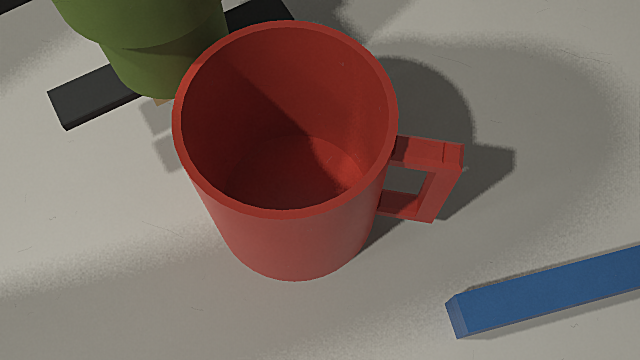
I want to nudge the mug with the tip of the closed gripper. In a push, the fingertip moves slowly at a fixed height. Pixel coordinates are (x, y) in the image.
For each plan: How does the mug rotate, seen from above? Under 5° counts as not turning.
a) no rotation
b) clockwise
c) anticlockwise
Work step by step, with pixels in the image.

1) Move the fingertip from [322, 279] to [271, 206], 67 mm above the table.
Center of mass: [304, 174]
Looking along the push, its line passes 25 mm left of the center of mass.
Pushing on the left turns it clockwise.
Answer: b
